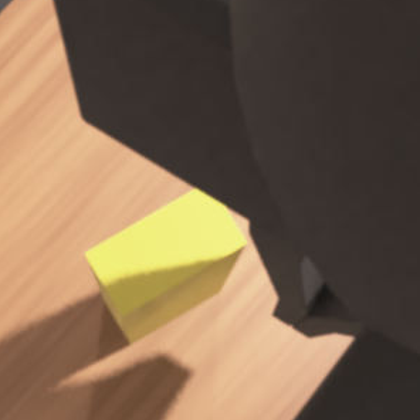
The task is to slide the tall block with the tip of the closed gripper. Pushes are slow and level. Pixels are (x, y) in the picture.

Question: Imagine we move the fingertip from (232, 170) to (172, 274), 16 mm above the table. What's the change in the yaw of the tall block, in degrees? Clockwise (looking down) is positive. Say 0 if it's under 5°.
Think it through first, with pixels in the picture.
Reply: In the picture, it goes mostly down.
The center of mass is at (163, 276). Projected to the push's height, it's at (162, 290).
The push's line passes through the center of mass.
Pushing down, through the center of mass, slides it with almost no turn.
Answer: 0
